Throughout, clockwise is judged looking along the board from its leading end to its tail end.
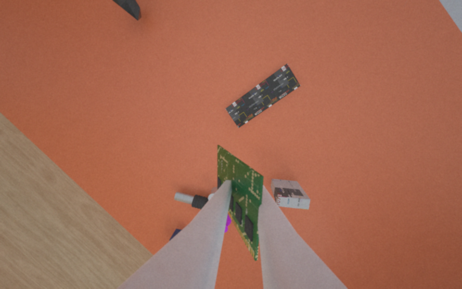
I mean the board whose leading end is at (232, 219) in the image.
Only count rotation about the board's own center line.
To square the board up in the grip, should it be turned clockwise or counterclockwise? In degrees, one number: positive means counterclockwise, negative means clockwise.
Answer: +28
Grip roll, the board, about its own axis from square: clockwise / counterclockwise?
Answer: clockwise
